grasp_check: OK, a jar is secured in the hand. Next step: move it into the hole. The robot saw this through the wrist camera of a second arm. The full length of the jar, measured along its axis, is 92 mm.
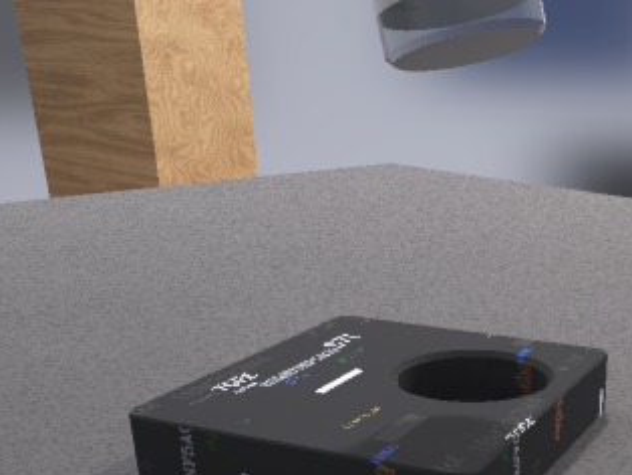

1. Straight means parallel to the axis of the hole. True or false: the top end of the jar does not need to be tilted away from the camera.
True
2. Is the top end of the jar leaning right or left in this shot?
Left.
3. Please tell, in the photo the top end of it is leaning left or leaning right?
left
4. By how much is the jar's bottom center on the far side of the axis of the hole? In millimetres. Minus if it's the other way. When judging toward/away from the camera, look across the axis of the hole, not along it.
0.9
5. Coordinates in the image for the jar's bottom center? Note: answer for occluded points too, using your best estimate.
(467, 50)
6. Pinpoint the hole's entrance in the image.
(472, 374)
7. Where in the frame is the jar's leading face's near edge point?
(463, 35)
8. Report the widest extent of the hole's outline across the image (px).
152 px
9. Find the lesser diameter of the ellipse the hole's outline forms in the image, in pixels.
48 px
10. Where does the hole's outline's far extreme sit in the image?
(472, 351)
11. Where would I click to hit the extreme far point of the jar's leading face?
(470, 64)
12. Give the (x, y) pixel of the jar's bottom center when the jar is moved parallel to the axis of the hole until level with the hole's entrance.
(470, 373)
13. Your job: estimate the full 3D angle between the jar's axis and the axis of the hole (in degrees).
17 degrees
